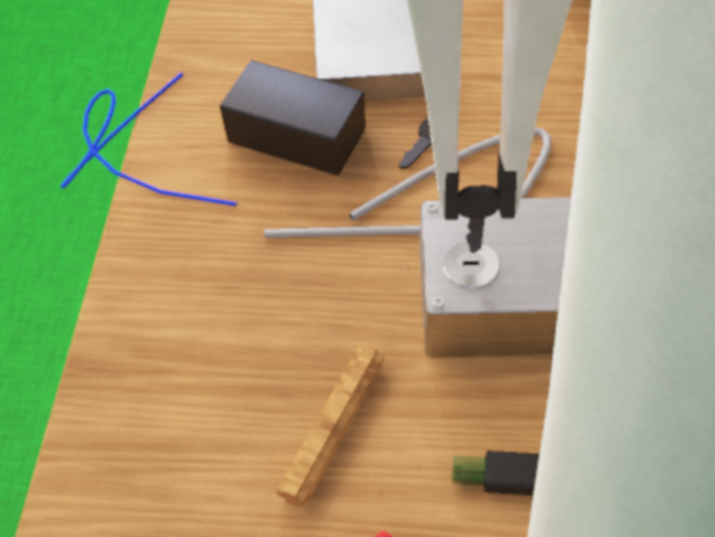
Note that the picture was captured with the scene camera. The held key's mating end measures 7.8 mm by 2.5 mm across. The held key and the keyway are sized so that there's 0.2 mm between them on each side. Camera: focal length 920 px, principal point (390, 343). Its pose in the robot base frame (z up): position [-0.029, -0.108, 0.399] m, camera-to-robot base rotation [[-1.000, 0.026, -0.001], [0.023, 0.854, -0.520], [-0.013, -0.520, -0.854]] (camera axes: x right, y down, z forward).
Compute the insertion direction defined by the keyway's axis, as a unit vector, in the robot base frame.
[0.00, 0.00, -1.00]

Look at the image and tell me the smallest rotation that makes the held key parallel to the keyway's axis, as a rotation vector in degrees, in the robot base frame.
[0, 0, 0]

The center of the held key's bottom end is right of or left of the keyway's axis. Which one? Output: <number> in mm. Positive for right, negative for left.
0.1

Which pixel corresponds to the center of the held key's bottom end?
(472, 250)

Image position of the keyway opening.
(471, 263)

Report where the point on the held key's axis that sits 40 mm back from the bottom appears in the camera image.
(478, 194)

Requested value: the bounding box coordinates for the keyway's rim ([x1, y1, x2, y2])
[462, 260, 479, 265]

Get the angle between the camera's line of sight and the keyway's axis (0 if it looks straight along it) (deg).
37°

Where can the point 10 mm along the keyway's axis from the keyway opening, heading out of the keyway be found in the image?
(472, 250)

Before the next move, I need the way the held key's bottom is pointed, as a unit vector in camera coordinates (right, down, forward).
[0.01, 0.52, 0.85]

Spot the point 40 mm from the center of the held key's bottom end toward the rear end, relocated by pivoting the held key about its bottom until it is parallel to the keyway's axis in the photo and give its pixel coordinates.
(478, 194)

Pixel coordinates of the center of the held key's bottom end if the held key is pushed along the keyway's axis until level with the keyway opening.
(471, 263)

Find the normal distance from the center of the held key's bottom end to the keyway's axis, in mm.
0.1 mm

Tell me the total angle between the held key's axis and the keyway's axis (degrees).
0°
